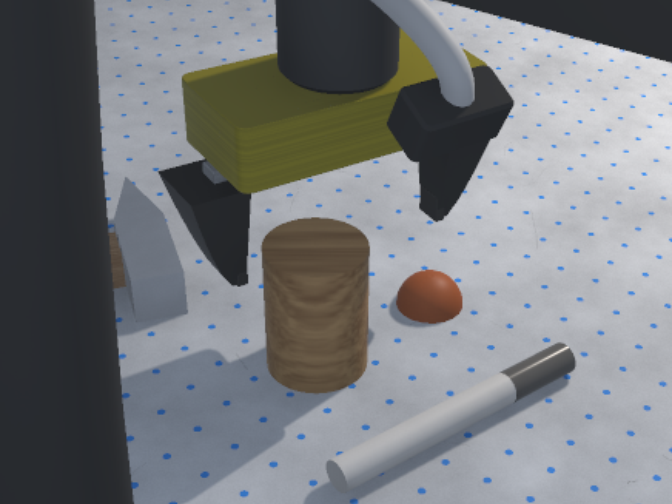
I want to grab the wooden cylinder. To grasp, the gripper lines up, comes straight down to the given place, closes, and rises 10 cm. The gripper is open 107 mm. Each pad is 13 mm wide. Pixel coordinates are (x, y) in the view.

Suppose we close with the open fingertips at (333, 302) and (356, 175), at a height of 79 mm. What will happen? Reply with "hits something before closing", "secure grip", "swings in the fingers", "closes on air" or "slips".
closes on air
